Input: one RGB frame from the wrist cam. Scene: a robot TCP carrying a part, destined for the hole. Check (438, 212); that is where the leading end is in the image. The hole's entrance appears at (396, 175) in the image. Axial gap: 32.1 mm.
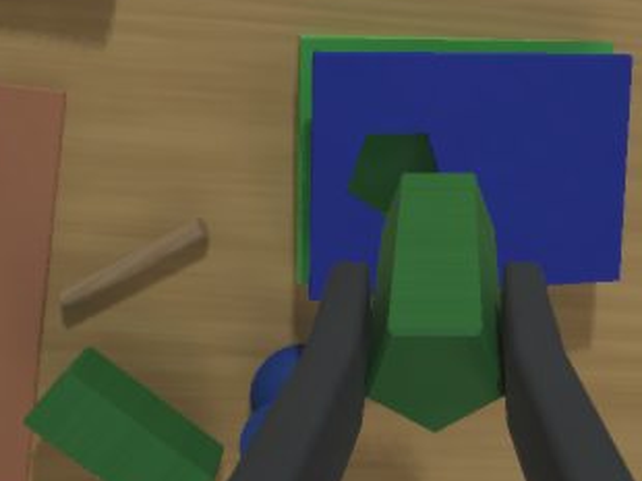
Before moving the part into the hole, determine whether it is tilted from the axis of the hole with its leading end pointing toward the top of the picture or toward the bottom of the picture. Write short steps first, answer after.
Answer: Leading end at (438, 212)
50 mm back along its center line: (434, 377)
If it were straight, that would be at (500, 297)
The difference has a component of 81.6 px toward the bottom of the picture
At about 5.52 px/mm, that's 81.6 / 5.52 = 14.8 mm
Its rear end leans asin(14.8 / 50) = 17° that way, so its leading end points toward the top of the picture
=> Up
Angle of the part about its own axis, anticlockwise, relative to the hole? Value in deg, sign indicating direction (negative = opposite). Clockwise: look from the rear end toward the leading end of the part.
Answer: 3
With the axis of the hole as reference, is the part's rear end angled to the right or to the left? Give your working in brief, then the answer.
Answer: Leading end at (438, 212)
50 mm back along its center line: (434, 377)
If it were straight, that would be at (500, 297)
The difference has a component of 60.7 px to the left
At about 5.65 px/mm, that's 60.7 / 5.65 = 10.7 mm
Its rear end leans asin(10.7 / 50) = 12° that way, so its leading end points to the right
=> Left
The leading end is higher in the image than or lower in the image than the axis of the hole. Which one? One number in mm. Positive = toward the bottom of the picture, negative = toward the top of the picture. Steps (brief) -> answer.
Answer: Leading end at (438, 212), hole at (396, 175)
Gap along the axis ≈ 32.1 mm
Pushed straight in, it lands at (413, 176)
Its miss has a component of 2.6 px toward the bottom of the picture
Scale that way ≈ 3.68 px/mm
Offset = 2.6 / 3.68 = 0.7 mm
=> 0.7
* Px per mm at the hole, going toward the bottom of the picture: 3.7
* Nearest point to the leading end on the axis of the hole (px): (419, 210)
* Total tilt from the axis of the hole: 21°
